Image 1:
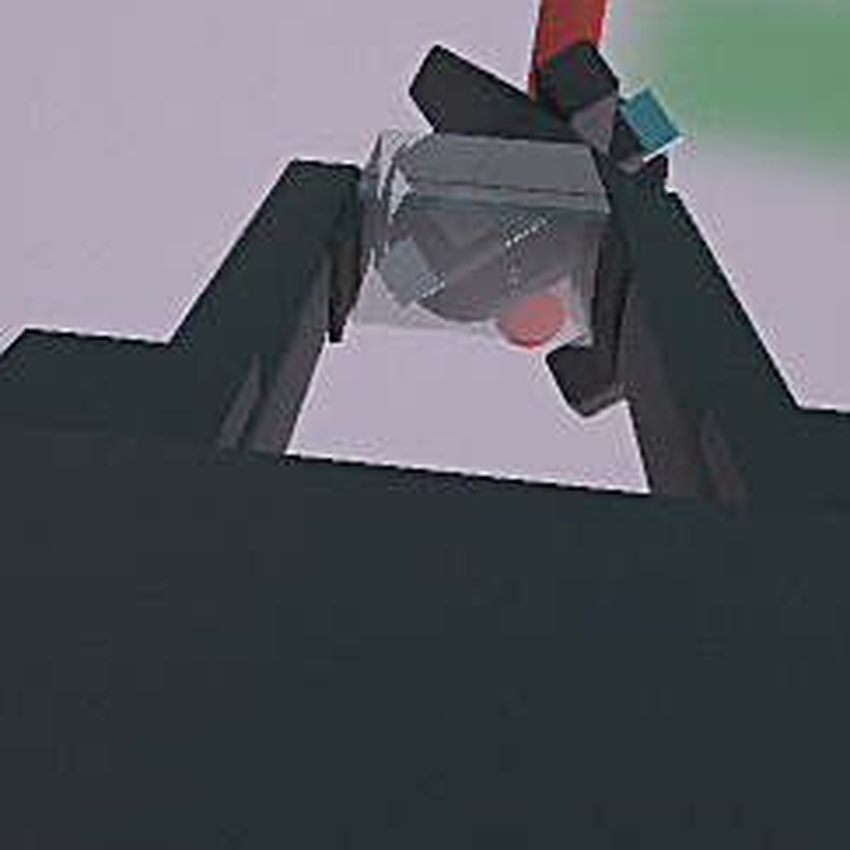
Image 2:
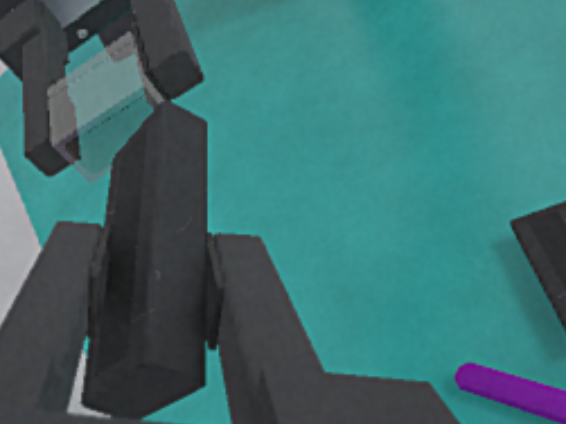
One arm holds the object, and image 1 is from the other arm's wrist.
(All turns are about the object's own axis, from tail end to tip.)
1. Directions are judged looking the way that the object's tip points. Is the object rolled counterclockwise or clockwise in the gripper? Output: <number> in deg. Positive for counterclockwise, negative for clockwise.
-30
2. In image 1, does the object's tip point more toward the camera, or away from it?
toward
